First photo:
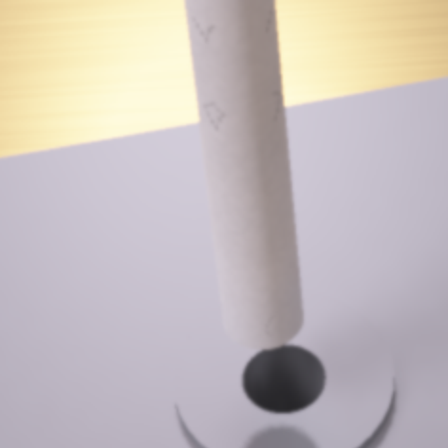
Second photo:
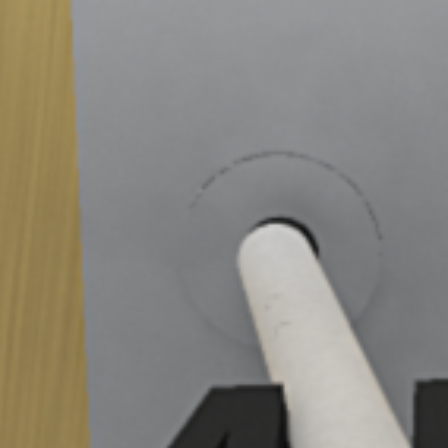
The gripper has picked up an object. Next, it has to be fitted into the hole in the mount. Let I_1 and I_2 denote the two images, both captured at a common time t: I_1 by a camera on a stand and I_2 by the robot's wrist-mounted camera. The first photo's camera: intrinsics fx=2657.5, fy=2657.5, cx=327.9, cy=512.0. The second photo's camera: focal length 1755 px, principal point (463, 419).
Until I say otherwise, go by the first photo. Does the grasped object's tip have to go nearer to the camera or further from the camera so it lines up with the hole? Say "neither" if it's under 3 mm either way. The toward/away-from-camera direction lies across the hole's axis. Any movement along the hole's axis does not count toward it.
neither
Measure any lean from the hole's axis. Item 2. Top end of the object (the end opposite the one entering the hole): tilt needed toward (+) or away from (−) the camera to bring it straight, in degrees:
7°
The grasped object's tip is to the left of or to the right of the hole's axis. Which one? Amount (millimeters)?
Left, 1.3 mm
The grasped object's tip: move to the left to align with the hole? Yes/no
No
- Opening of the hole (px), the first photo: (283, 378)
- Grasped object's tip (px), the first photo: (263, 319)
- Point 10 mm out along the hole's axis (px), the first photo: (278, 316)
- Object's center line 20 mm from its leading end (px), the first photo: (246, 157)
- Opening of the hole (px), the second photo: (280, 254)
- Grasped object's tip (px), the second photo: (275, 260)
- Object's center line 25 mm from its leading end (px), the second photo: (299, 322)
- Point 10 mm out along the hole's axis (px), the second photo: (276, 274)
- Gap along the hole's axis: 10.0 mm
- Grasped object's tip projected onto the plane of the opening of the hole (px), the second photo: (280, 241)
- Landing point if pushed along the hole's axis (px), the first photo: (269, 381)
